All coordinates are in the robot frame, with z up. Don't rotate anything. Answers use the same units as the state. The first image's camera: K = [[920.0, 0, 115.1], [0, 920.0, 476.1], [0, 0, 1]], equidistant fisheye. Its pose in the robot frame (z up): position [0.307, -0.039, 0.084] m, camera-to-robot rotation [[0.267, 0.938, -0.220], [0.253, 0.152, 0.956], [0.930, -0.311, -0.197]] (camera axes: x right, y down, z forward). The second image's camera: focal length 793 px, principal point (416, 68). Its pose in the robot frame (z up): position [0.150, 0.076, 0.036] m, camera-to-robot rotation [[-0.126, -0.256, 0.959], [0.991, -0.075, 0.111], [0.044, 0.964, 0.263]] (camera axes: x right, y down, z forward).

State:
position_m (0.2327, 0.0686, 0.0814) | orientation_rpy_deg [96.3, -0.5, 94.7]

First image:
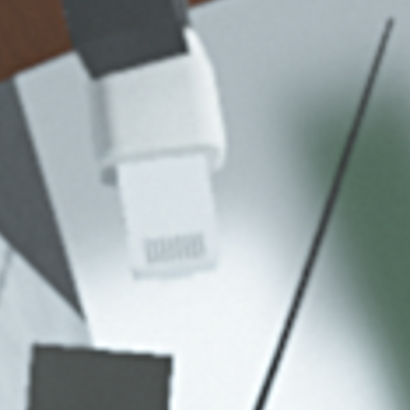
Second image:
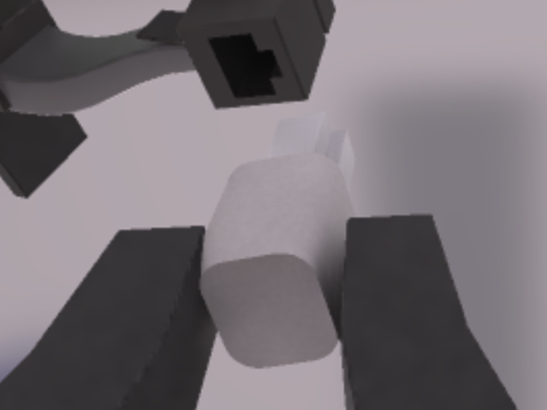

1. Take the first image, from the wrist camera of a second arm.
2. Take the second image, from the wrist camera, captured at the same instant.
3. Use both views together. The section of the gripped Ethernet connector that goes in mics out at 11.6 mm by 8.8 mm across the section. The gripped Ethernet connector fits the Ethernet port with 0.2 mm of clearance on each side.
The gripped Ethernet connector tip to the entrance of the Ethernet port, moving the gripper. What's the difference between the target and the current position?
(0.0110, -0.0099, -0.0102)

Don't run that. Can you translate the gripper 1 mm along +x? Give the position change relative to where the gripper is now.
(0.0010, 0.0000, 0.0000)

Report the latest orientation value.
[96.3, -0.5, 94.7]
